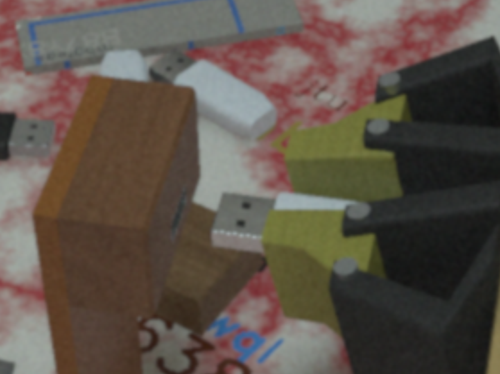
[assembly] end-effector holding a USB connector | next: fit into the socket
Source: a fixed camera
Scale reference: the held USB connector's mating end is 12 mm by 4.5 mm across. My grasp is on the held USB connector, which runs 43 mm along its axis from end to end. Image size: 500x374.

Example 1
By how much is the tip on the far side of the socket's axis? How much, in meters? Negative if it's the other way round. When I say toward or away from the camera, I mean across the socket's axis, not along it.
0.0000

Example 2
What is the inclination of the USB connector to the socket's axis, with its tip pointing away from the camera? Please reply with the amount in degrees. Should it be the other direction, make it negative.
0.1

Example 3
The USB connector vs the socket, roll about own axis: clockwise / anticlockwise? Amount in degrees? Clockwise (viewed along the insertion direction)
0.0 deg
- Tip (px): (217, 218)
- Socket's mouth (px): (178, 213)
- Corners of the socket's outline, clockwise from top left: (185, 185), (186, 201), (172, 242), (171, 225)
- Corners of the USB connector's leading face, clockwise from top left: (223, 191), (223, 206), (211, 246), (210, 231)
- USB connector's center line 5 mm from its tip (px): (240, 221)
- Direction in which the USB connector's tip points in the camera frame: [-0.97, -0.13, 0.20]
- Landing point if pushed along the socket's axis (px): (178, 213)
